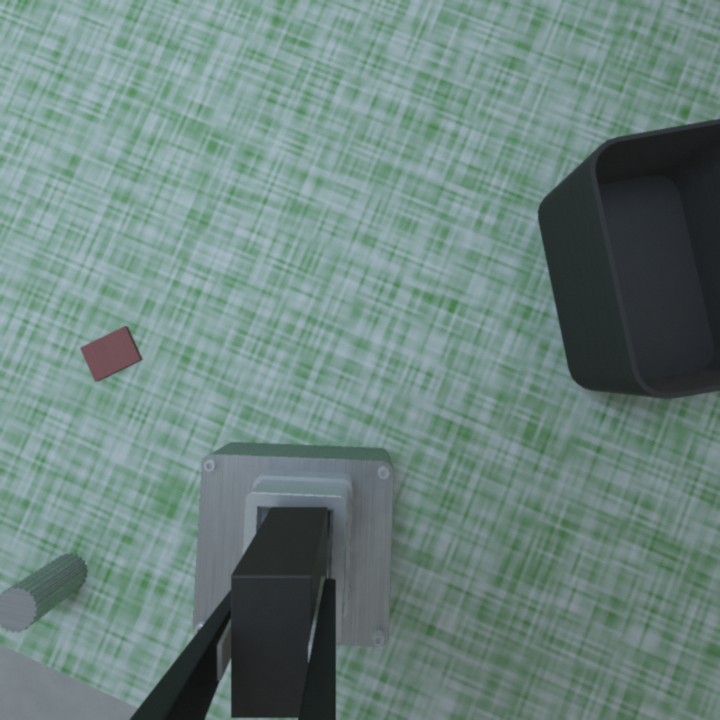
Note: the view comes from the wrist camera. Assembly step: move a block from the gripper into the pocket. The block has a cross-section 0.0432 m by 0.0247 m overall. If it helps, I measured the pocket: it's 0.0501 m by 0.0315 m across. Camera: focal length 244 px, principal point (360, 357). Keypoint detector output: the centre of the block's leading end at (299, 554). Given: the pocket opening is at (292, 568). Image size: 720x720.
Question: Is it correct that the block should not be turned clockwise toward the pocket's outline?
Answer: No

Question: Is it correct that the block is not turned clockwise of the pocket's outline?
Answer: Yes

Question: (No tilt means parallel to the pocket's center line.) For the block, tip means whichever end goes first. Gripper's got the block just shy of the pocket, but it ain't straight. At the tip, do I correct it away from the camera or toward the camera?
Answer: Away

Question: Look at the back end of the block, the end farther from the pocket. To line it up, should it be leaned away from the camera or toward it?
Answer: Toward it

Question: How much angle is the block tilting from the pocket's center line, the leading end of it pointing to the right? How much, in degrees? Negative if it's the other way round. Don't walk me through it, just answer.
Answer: -1

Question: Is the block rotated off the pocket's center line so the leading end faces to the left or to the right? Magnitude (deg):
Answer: 1° left

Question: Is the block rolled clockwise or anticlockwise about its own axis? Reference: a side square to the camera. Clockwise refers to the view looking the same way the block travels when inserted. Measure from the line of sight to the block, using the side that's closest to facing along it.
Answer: anticlockwise

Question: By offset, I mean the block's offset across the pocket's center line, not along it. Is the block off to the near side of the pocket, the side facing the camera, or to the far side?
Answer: near

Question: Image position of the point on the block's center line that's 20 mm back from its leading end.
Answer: (286, 598)

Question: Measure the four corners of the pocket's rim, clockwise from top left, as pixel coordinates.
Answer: (260, 509), (329, 512), (325, 627), (255, 623)

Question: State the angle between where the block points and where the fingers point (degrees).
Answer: 0

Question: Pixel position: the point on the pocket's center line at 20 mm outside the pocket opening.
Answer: (277, 612)

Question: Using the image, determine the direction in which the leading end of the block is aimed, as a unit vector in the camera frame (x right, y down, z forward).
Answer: [0.00, 0.00, 1.00]

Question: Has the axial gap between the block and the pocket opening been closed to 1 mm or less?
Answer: yes

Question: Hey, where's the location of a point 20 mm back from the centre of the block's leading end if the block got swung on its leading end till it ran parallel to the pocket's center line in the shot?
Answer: (285, 596)

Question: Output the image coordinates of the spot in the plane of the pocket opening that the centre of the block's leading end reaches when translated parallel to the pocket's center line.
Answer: (300, 552)

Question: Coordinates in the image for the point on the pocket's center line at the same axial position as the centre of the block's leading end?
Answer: (292, 569)

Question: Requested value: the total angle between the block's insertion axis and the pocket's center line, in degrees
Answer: 2
